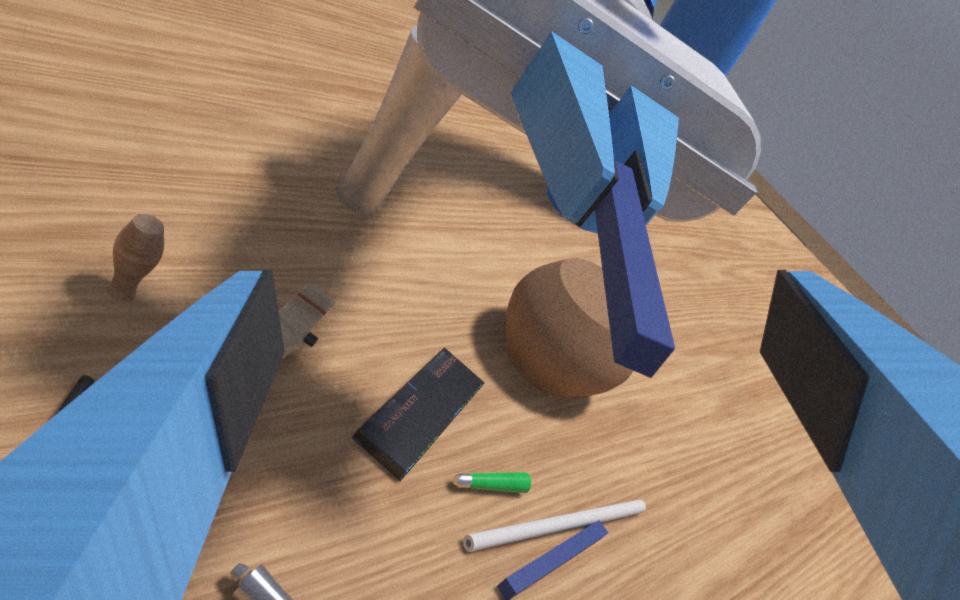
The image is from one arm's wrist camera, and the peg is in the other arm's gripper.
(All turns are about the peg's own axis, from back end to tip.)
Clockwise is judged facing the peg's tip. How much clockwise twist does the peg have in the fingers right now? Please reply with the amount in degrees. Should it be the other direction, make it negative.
-6
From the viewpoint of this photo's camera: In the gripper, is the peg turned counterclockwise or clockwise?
Counterclockwise
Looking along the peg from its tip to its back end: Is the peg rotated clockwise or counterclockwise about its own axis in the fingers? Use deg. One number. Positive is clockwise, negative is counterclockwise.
-6
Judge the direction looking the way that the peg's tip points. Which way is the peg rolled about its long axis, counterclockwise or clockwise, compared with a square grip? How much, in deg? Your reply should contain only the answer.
Clockwise, 6 degrees
